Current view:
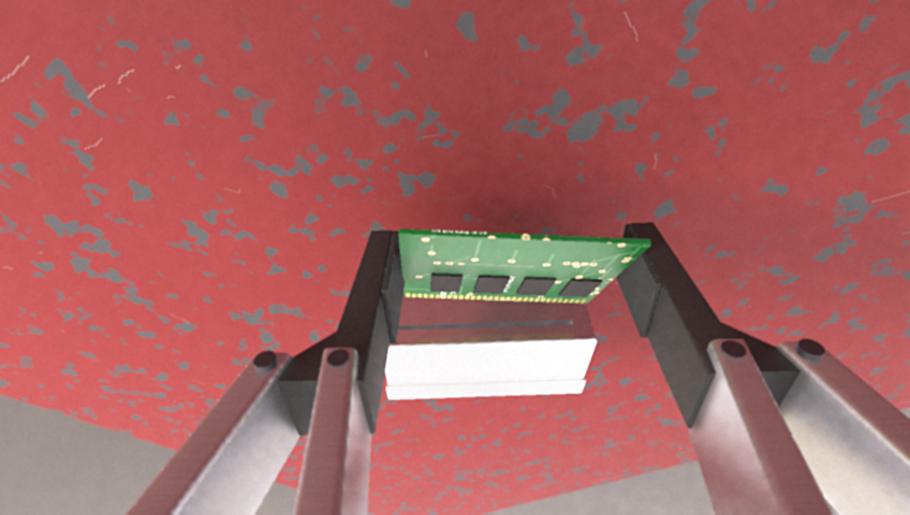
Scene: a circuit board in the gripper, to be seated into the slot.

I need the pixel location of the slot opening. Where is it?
[485, 325]

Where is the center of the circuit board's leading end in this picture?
[496, 298]

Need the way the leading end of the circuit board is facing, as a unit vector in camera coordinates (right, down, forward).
[-0.07, 0.38, 0.92]

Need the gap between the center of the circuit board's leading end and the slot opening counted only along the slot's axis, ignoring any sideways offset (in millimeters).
14 mm

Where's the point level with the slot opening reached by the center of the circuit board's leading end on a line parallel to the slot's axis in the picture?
[494, 322]

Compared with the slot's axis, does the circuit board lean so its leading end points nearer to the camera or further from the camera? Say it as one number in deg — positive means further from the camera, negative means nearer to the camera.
21

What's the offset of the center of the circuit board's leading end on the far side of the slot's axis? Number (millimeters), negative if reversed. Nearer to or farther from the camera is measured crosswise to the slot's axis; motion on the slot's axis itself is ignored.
1

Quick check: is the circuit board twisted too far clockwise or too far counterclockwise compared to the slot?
clockwise

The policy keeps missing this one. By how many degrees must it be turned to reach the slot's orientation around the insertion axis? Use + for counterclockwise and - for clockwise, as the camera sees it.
2°

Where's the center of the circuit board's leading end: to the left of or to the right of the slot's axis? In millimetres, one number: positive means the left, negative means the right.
-3

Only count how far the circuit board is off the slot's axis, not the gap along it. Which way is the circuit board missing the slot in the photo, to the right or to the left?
It's missing it to the right.

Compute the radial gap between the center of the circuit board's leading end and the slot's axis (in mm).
3 mm
